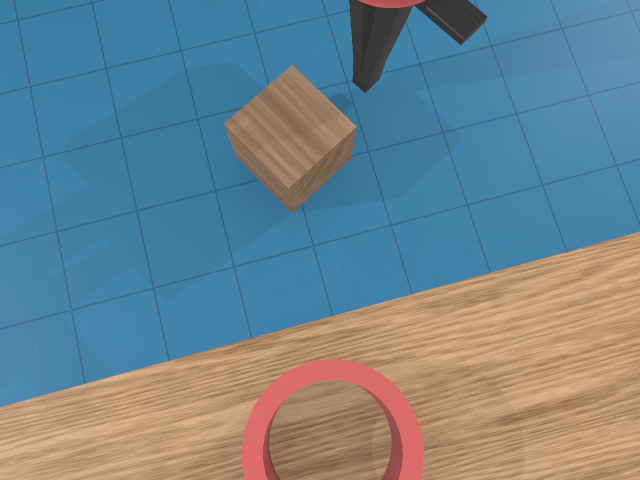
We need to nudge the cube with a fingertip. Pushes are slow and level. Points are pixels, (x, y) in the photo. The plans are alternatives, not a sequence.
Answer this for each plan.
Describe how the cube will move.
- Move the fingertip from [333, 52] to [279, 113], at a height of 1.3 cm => It slides, and turns counterclockwise by about 20° (seen from above).
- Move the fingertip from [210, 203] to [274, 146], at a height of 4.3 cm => It slides along with almost no turn.
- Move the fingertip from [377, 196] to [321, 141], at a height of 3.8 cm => It slides, and turns counterclockwise by about 10° (seen from above).
